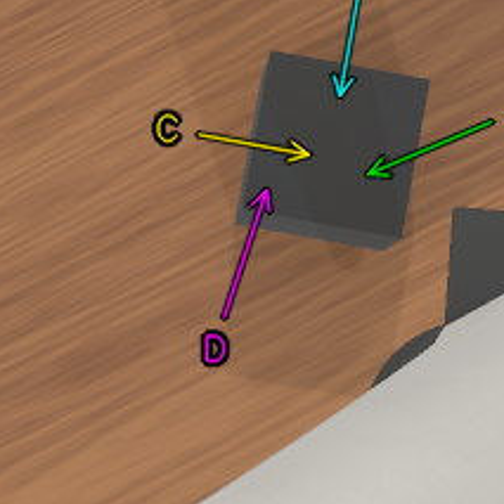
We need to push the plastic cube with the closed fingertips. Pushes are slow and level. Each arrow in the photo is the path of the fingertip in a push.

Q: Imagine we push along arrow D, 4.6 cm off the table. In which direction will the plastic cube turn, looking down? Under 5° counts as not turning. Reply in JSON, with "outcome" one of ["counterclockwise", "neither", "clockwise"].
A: {"outcome": "clockwise"}

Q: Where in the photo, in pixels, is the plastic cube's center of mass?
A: (329, 153)

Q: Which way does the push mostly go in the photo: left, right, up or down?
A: up
